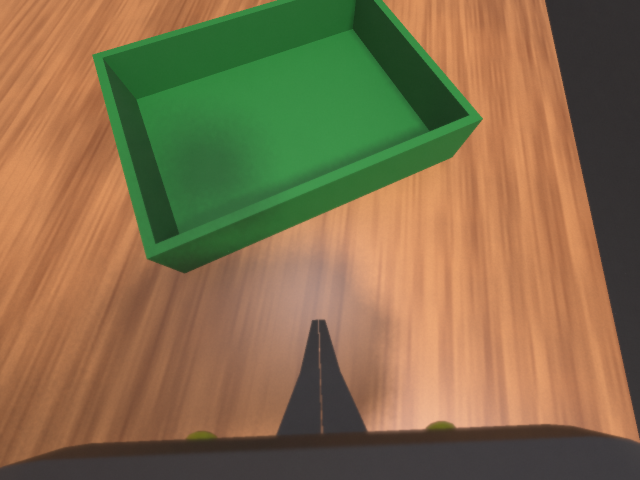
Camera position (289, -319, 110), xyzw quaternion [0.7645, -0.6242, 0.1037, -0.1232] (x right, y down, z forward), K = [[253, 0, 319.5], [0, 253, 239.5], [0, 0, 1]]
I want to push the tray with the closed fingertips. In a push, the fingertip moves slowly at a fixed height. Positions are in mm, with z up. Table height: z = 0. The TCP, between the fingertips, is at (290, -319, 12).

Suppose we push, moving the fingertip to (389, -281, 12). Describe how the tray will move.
It slides along with almost no turn.

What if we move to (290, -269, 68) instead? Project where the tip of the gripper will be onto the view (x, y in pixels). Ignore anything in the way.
(29, 259)

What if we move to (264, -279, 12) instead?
(188, 376)
